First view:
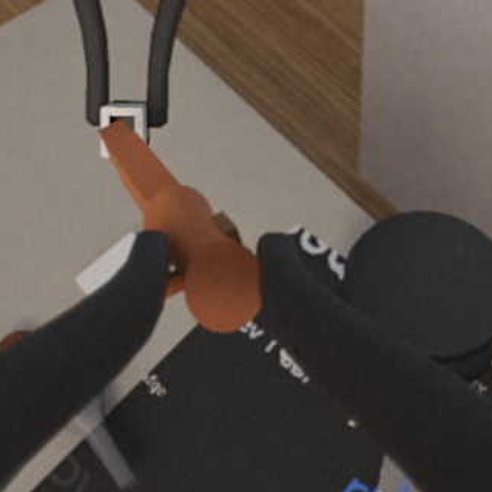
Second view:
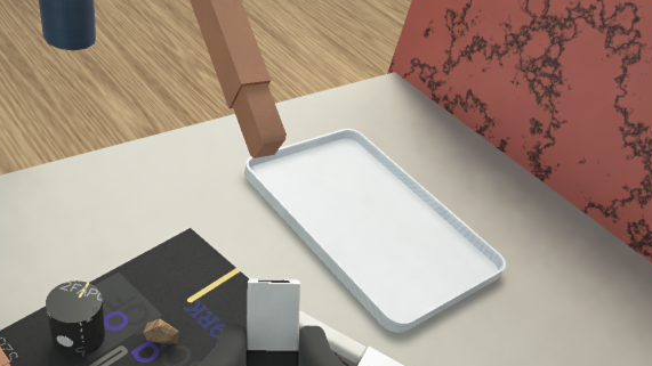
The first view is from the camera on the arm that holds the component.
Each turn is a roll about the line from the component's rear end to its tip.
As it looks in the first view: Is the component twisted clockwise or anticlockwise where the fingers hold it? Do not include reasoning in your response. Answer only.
anticlockwise
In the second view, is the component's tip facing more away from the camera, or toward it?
toward
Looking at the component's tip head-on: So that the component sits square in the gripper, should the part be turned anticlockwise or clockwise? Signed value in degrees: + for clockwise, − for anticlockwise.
-20
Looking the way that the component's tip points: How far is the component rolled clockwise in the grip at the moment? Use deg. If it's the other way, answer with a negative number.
-20
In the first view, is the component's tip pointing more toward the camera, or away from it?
away
